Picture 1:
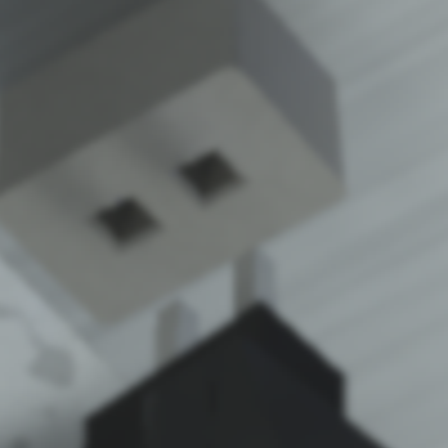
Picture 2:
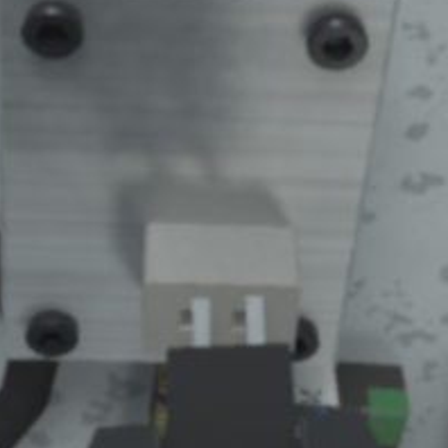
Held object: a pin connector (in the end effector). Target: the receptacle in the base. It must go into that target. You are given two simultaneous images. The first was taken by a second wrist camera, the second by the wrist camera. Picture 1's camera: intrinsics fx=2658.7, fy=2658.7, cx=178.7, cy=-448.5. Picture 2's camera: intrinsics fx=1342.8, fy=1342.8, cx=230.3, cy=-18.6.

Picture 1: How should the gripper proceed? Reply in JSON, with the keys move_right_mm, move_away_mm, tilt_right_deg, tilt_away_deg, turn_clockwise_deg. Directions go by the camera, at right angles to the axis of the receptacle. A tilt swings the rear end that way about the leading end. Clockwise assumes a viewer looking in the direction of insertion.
{"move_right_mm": -2.4, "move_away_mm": -4.0, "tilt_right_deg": 2, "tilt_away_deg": 2, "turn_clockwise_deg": 6}
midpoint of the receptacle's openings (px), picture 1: (167, 200)
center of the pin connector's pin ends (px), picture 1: (215, 288)
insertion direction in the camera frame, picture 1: [-0.01, -0.47, 0.88]
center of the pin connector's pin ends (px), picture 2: (227, 302)
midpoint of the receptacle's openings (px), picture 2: (219, 320)
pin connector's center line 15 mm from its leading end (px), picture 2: (232, 438)
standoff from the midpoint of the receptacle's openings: 1.9 mm
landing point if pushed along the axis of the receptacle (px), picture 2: (226, 287)
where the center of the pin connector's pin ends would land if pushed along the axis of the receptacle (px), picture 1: (215, 260)
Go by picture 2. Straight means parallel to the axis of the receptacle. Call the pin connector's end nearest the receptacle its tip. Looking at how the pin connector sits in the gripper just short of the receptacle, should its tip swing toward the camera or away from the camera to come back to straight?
Its tip should swing 3° away from the camera.
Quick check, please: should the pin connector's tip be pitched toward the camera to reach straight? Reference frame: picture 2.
No
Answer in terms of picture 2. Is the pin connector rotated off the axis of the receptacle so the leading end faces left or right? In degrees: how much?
0°
